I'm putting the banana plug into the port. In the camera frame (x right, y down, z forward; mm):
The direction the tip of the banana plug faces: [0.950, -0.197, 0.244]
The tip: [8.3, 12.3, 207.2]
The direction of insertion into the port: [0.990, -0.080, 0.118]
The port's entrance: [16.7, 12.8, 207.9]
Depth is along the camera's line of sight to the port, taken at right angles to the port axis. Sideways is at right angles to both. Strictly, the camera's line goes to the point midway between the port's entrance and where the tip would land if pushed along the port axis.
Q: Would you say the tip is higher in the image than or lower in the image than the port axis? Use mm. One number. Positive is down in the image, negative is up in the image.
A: -1.2
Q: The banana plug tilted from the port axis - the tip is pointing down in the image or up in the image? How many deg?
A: up, 7°
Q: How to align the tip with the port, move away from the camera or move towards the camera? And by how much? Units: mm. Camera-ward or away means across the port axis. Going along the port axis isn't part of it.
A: towards, 0.2 mm
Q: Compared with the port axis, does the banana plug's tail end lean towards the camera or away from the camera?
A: towards
